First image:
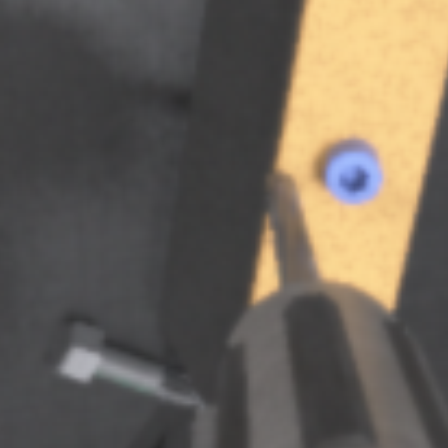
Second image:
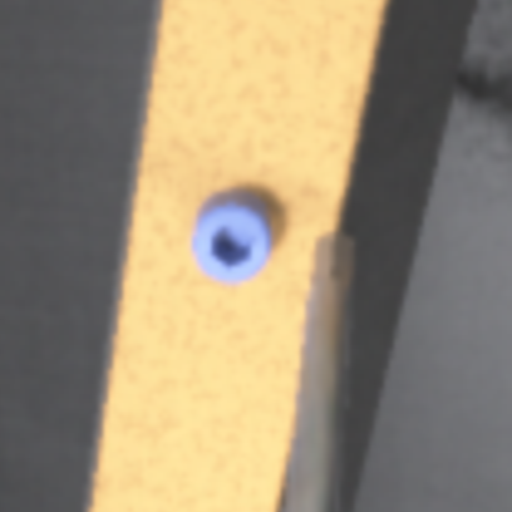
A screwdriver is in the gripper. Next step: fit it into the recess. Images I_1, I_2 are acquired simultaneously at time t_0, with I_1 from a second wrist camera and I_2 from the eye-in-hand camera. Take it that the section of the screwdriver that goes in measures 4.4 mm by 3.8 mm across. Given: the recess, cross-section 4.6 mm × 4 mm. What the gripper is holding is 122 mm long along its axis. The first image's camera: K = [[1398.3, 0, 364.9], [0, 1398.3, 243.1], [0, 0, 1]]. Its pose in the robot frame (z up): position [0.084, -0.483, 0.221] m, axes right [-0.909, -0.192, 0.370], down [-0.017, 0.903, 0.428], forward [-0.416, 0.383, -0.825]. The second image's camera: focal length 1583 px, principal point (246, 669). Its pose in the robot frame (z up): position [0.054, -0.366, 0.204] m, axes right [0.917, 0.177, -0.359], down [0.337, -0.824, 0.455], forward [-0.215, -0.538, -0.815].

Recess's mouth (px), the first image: (353, 179)
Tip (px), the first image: (280, 184)
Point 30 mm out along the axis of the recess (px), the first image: (358, 268)
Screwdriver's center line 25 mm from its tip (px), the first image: (288, 223)
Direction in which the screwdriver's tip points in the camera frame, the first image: [-0.10, -0.23, 0.97]
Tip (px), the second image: (334, 247)
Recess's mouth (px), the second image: (231, 245)
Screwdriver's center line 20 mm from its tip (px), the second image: (324, 355)
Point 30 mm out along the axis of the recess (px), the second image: (223, 359)
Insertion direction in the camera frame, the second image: [0.01, -0.54, 0.84]
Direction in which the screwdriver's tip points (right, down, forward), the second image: [0.08, -0.68, 0.73]
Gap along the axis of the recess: 1 mm
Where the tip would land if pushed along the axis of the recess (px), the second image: (333, 243)
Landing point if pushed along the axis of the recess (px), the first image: (280, 180)
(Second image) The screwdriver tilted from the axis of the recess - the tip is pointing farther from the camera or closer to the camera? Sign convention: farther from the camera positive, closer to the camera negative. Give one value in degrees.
-9.8
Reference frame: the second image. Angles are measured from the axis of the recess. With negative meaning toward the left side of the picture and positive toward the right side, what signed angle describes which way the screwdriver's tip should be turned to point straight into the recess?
-4.2°
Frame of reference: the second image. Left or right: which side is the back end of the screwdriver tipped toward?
Left
